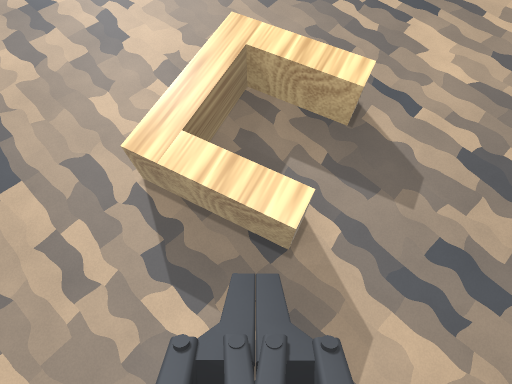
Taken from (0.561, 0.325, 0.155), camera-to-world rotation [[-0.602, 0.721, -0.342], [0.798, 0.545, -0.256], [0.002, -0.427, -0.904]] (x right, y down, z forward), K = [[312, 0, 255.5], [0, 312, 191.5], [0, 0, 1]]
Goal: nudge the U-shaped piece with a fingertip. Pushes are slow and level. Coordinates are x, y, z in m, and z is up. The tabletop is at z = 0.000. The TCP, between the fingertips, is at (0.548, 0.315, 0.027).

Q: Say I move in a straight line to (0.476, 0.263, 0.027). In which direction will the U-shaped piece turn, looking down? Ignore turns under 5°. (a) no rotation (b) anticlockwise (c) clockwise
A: b

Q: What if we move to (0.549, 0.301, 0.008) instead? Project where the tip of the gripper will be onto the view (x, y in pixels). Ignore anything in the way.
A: (230, 282)
